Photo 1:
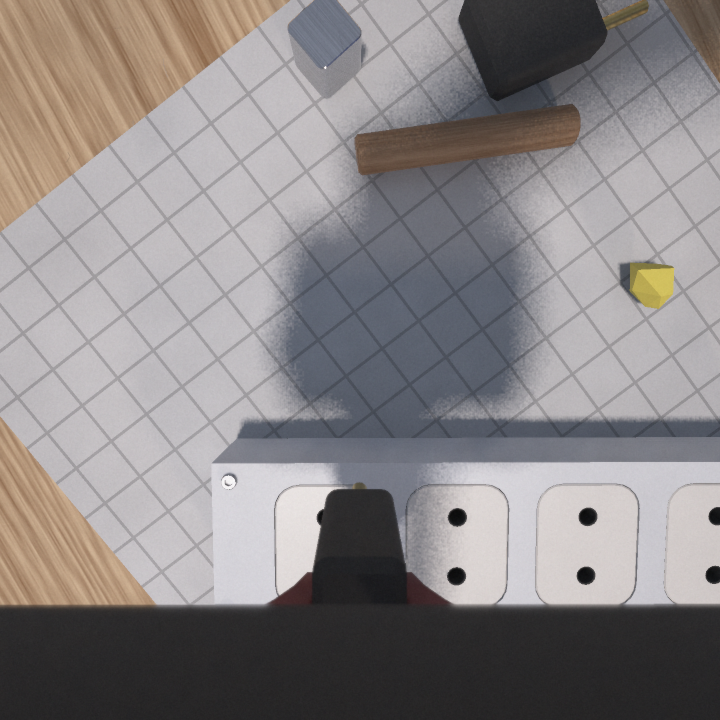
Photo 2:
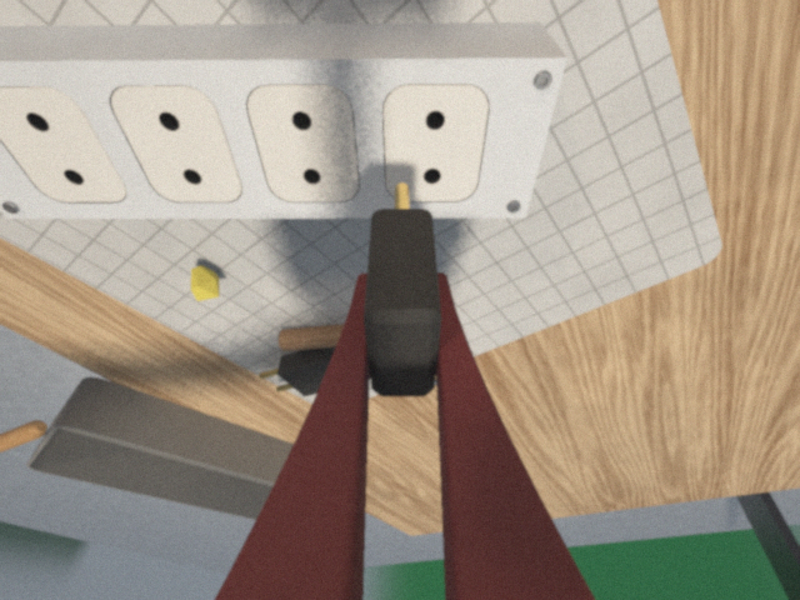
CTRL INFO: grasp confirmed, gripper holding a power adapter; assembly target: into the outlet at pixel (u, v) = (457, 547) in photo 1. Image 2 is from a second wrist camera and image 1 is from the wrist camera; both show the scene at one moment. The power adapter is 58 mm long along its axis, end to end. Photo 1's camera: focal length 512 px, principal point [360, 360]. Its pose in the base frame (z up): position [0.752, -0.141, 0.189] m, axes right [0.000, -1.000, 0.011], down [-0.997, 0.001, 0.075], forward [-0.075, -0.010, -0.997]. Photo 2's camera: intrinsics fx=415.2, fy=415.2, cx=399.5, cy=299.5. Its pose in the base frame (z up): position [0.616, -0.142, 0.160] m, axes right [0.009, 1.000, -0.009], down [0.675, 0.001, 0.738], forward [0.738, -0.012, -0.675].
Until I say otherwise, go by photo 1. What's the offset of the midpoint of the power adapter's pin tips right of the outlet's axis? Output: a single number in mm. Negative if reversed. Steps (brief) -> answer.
Tip at [359, 522], outlet at [457, 547]
Gap along the axis ≈ 15.1 mm
Pushed straight in, it lands at [359, 503]
Its miss has a component of 83.7 px left
Scale that way ≈ 3.21 px/mm
Offset = 83.7 / 3.21 = 26.1 mm
Final answer: -26.1
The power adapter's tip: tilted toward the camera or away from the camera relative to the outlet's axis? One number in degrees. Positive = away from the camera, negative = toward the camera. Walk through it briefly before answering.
Tip at [359, 522]
30 mm back along its center line: [359, 575]
If it were straight, that would be at [360, 575]
The difference has a component of 0.3 px away from the camera
At about 4.36 px/mm, that's 0.3 / 4.36 = 0.1 mm
Its rear end leans asin(0.1 / 30) = 0° that way
Final answer: 0
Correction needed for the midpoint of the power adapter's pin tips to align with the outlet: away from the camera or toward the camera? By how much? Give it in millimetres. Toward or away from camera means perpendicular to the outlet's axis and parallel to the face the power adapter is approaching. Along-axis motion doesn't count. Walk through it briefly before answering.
Photo 1: tip at [359, 522], outlet at [457, 547]
Photo 2: tip at [401, 214], outlet at [307, 150]
Let g be the gap along the axis, d the offset away from photo 1's camera, and s the offset to the right in photo 1
s ≈ -26.0 mm
In photo 1 it looks -16.1 mm out along the axis: 0.45 g + 0.88 d + 0.15 s = -16.1
In photo 2 it looks 7.2 mm out along the axis: 0.5 g - 0.66 d + 0.56 s = 7.2
Solving: g = 15.1 mm, d = -21.6 mm
Final answer: 21.6 mm away
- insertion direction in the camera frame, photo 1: [-0.01, -0.07, 1.00]
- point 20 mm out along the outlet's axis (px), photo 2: [296, 184]
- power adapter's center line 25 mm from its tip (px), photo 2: [402, 267]
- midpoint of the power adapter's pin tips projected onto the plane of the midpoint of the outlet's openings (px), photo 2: [402, 188]
